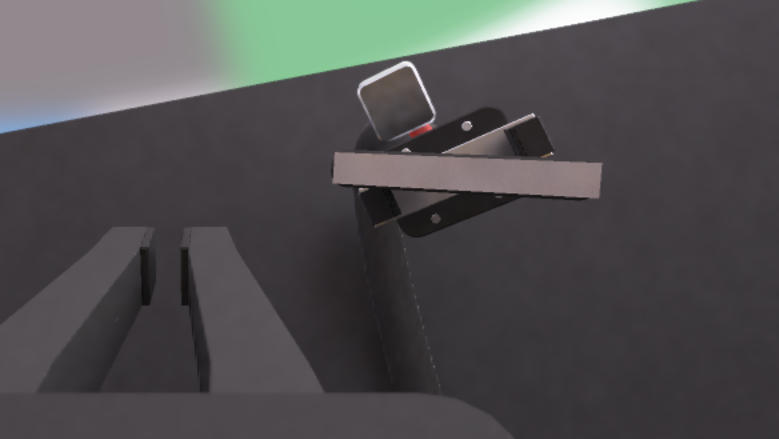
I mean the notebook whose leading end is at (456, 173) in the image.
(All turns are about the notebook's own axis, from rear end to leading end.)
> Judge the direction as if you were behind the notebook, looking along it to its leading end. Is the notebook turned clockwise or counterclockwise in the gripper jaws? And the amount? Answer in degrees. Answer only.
27 degrees counterclockwise

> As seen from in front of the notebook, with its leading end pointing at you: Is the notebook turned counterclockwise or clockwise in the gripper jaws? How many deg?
27 degrees clockwise

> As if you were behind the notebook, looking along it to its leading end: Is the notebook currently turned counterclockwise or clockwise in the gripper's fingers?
counterclockwise

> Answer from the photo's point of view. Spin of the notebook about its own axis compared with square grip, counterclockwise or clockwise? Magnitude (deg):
27 degrees clockwise
